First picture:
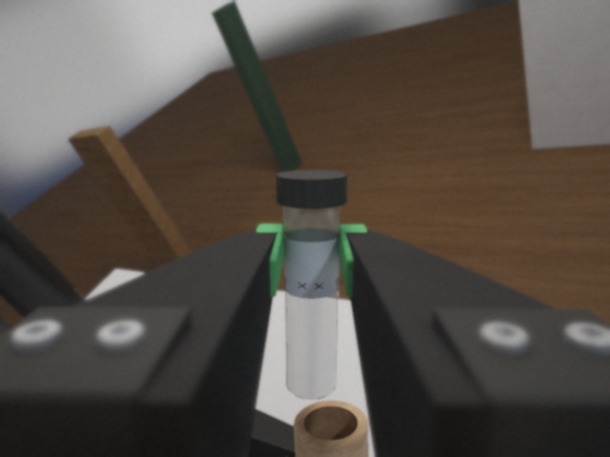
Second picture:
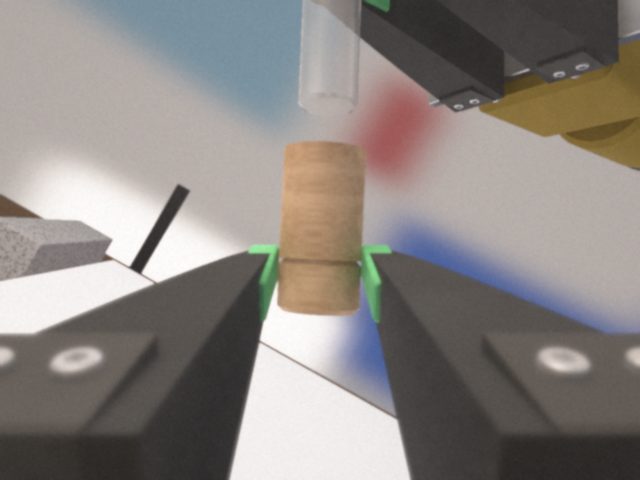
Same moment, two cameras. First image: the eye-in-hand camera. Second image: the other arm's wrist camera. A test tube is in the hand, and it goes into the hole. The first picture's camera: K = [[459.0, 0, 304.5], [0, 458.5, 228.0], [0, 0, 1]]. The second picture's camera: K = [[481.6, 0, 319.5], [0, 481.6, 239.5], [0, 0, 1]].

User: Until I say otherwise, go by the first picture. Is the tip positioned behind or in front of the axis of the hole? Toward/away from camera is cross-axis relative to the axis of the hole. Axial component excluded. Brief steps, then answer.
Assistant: The first picture: tip at (311, 386), hole at (330, 422)
The second picture: tip at (328, 107), hole at (325, 151)
Let g be the gap along the axis, d the offset away from the first picture's camera, and s the offset to the right in the first picture
s ≈ -5.7 mm
In the first picture it looks 10.9 mm out along the axis: 0.81 g + 0.59 d + 0.01 s = 10.9
In the second picture it looks 0.2 mm across the axis (right is positive): -0.79 d - 0.61 s = 0.2
Solving: g = 10.5 mm, d = 4.1 mm
So: Behind
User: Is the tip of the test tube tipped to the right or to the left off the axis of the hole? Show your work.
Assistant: Tip at (311, 386)
50 mm back along its center line: (311, 236)
If it were straight, that would be at (304, 236)
The difference has a component of 7.5 px to the right
At about 3.37 px/mm, that's 7.5 / 3.37 = 2.2 mm
Its back end leans asin(2.2 / 50) = 3° that way, so its tip points to the left
So: Left
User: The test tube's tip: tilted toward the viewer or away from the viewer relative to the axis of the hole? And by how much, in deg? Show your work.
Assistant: If it were straight, the test tube would be seen about 58° from end-on
It's seen about 57° from end-on
Its back end leans 58 - 57 = 1° toward the viewer, so its tip points away from the viewer
So: Away, 1 degree
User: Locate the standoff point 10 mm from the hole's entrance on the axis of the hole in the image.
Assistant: (329, 394)
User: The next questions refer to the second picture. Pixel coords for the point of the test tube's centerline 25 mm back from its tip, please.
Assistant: (331, 20)
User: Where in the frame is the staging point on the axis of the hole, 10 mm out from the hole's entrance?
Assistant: (326, 116)
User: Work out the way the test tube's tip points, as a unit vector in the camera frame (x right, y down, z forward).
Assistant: [-0.04, 1.00, -0.09]
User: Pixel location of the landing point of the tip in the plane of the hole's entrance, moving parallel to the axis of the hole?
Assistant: (326, 145)
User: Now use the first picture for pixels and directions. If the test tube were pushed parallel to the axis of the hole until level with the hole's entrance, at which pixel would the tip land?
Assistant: (312, 414)
